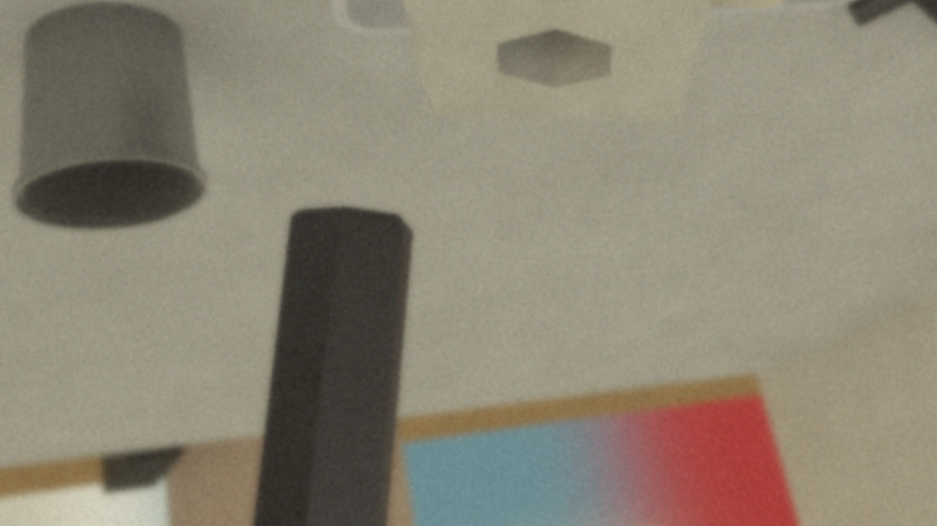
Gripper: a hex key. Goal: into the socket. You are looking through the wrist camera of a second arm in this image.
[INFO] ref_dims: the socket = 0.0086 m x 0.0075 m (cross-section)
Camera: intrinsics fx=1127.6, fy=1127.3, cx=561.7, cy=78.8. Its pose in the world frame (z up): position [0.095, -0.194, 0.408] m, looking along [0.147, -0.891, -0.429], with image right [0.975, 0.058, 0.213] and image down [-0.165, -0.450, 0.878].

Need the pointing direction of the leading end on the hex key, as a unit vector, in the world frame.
[0.25, 0.17, -0.95]

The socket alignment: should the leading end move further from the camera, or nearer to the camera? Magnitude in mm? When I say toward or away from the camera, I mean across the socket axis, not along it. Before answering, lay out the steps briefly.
Leading end at [354, 216], socket at [554, 59]
Gap along the axis ≈ 10.0 mm
Pushed straight in, it lands at [368, 73]
Its miss has a component of 25.1 px further from the camera
Scale that way ≈ 6.65 px/mm
Offset = 25.1 / 6.65 = 3.8 mm
Answer: 3.8 mm nearer

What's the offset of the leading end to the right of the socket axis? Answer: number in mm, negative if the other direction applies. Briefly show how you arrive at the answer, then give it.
Leading end at [354, 216], socket at [554, 59]
Gap along the axis ≈ 10.0 mm
Pushed straight in, it lands at [368, 73]
Its miss has a component of 184.7 px to the left
Scale that way ≈ 15.22 px/mm
Offset = 184.7 / 15.22 = 12.1 mm
Answer: -12.1

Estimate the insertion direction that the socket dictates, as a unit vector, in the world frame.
[0.23, 0.02, -0.97]

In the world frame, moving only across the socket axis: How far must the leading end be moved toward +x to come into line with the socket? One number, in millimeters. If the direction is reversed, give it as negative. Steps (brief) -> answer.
Move to the right ≈ 12.1 mm, along [0.97, -0.05, 0.23]
Move further from the camera ≈ -3.8 mm, along [-0.04, -1.00, -0.03]
x: 12.1 × 0.97 + -3.8 × -0.04 = 11.9 mm
Answer: 11.9

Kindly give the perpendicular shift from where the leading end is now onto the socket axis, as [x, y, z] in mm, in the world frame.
[12.0, 3.1, 2.9]

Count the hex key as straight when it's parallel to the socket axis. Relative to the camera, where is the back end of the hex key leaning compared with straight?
Away from the camera

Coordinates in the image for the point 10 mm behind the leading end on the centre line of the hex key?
[337, 379]

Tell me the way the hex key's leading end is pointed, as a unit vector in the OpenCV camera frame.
[0.05, -0.95, 0.30]

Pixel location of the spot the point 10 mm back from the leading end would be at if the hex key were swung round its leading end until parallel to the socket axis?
[338, 377]
